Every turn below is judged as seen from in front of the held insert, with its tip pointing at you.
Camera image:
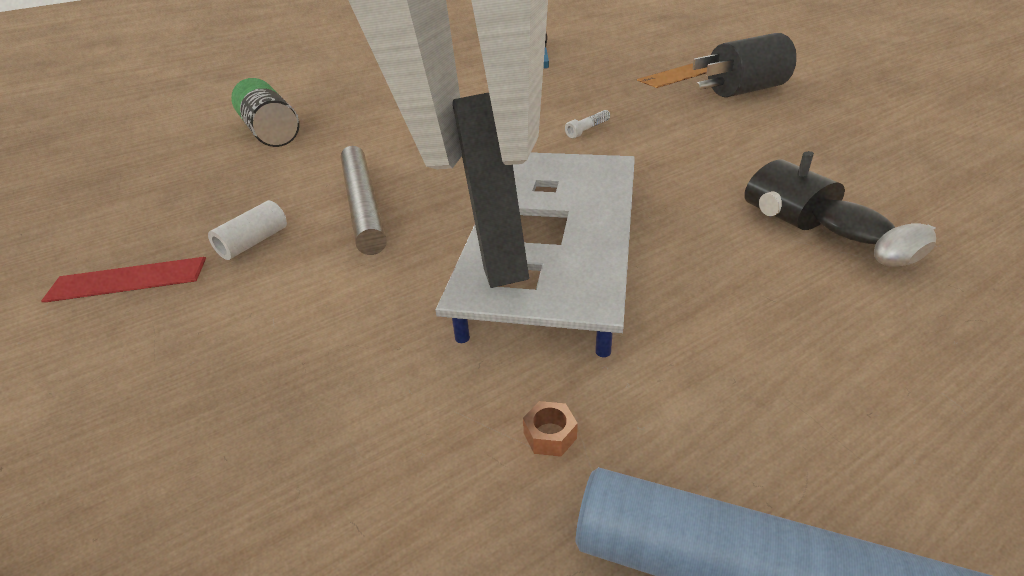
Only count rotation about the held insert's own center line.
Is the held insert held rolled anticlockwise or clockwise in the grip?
clockwise
